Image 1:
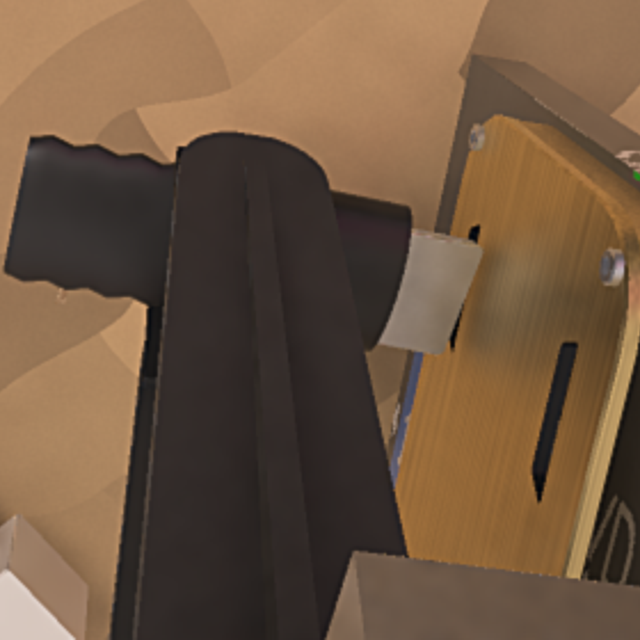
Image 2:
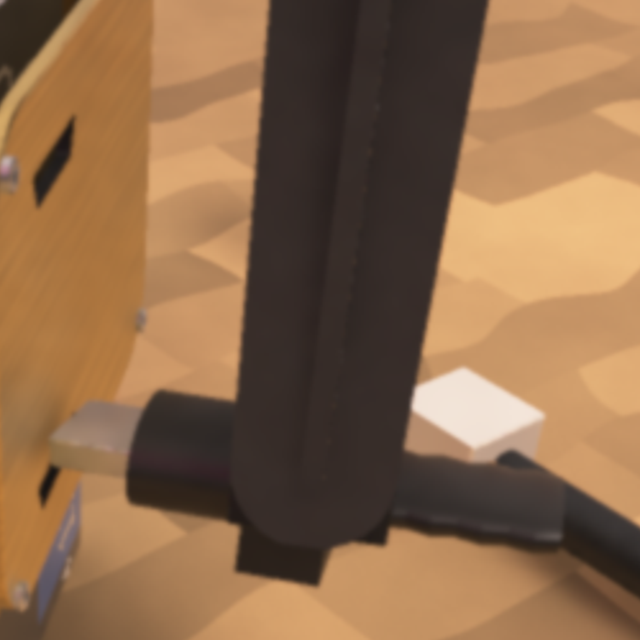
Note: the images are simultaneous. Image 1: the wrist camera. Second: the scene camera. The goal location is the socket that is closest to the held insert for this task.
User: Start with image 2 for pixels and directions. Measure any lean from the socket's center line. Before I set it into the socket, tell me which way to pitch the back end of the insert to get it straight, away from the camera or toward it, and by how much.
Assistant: Away from the camera by 3°
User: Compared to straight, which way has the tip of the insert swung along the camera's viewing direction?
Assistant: Away from the camera
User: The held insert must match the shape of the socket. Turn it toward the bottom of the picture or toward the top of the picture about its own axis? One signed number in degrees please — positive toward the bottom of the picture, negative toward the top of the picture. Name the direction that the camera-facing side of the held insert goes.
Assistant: 16
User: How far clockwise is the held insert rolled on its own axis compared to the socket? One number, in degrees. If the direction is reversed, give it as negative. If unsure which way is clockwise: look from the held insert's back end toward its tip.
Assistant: 16
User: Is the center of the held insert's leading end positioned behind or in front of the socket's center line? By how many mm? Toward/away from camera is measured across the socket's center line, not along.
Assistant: In front, 3 mm
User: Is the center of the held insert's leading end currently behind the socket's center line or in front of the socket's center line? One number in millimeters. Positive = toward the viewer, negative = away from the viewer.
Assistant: 3
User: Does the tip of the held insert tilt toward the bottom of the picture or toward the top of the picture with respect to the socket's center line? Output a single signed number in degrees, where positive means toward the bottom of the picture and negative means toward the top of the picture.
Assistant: -1
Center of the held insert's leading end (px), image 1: (460,294)
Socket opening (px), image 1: (462,284)
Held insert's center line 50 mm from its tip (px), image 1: (138,230)
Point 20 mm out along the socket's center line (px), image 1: (338,266)
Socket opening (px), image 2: (57,462)
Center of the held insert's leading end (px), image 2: (68,433)
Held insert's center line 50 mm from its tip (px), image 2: (420,491)
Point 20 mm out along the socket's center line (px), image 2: (192,482)
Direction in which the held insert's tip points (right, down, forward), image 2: [-0.96, -0.18, 0.22]
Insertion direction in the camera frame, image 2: [-0.97, -0.15, 0.17]
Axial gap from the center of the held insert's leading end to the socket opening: 2 mm
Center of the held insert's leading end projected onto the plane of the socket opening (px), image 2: (56,431)
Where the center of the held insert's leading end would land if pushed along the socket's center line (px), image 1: (471,296)
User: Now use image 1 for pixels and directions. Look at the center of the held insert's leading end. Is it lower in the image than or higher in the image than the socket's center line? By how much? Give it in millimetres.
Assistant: Lower, 2 mm
